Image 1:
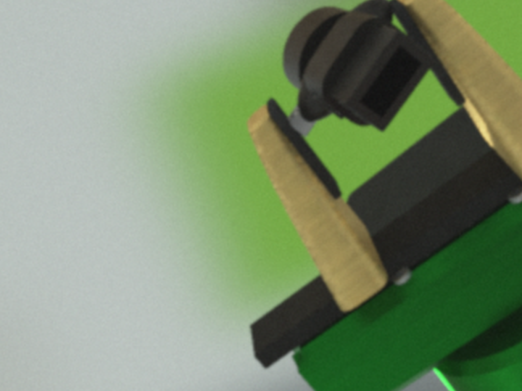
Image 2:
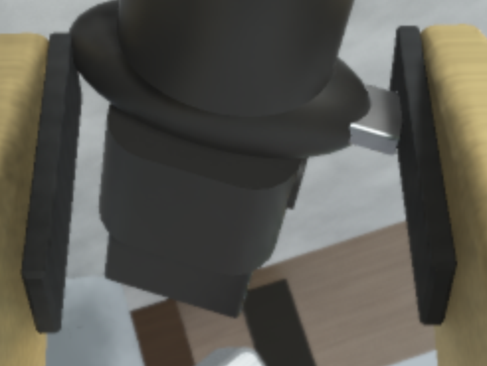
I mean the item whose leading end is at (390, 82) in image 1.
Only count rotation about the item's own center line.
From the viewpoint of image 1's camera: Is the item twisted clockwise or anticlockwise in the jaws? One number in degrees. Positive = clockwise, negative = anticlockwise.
-16

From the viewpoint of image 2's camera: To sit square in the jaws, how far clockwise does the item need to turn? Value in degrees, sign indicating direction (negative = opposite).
-16
